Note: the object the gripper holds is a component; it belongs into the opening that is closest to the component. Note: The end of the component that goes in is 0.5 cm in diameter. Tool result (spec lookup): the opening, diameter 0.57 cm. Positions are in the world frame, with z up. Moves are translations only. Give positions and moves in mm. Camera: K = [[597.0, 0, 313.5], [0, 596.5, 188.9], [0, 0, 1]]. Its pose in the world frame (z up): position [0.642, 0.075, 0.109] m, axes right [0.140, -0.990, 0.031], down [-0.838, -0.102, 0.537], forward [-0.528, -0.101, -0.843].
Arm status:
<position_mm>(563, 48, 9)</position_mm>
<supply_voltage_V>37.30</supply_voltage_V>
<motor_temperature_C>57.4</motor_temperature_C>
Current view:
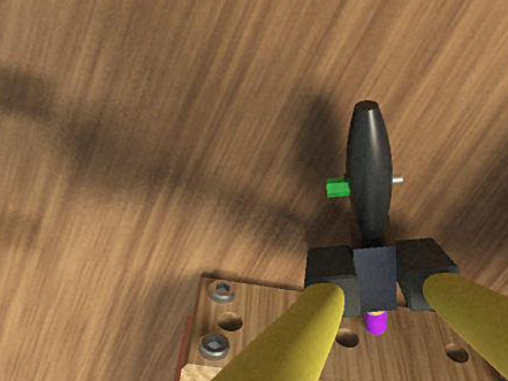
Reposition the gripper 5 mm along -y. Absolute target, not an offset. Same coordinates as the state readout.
(563, 43, 9)
